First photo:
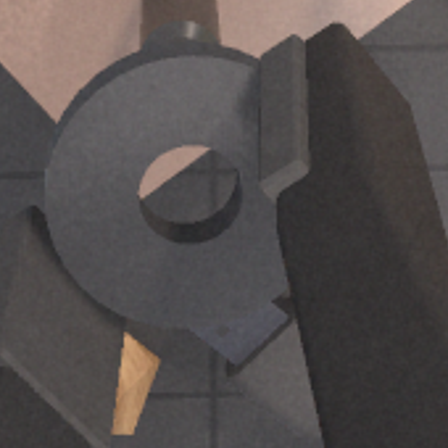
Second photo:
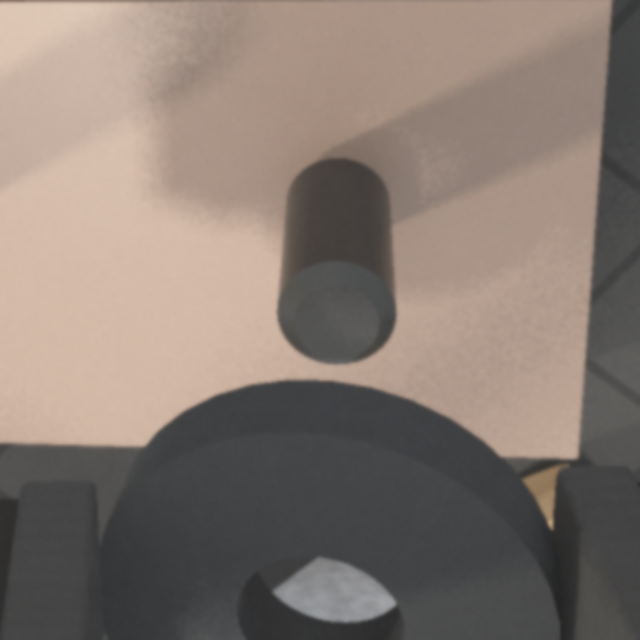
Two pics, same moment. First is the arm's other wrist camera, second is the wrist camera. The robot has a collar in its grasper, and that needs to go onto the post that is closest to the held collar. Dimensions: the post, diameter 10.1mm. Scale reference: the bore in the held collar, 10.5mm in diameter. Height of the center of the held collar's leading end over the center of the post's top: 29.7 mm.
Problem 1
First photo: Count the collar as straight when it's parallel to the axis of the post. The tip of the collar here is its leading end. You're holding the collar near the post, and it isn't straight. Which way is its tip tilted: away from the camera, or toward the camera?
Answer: away

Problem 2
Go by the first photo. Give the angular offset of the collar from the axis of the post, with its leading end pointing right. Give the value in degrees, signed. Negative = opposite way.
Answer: -4

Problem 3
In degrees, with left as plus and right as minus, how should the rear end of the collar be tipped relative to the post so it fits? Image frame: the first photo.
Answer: +4°

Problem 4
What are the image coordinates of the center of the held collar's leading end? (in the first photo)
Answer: [186, 175]

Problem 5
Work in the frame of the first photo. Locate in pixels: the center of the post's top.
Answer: [181, 64]

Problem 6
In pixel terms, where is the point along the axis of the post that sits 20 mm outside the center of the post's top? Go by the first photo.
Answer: [184, 135]

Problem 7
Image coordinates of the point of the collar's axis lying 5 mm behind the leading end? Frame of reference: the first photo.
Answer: [190, 193]

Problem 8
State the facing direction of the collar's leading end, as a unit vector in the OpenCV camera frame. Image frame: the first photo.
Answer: [-0.14, -0.24, 0.96]

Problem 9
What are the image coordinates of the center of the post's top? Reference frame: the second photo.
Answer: [336, 322]

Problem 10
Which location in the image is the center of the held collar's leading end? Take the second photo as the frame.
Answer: [331, 560]

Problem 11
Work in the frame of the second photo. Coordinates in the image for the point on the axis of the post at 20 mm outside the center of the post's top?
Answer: [334, 470]

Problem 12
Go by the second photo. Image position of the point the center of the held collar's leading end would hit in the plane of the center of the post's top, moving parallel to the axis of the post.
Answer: [335, 322]

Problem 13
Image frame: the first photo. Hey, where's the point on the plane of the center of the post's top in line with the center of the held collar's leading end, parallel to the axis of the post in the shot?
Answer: [181, 63]

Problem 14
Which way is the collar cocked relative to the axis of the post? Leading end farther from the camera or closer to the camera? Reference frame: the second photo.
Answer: closer
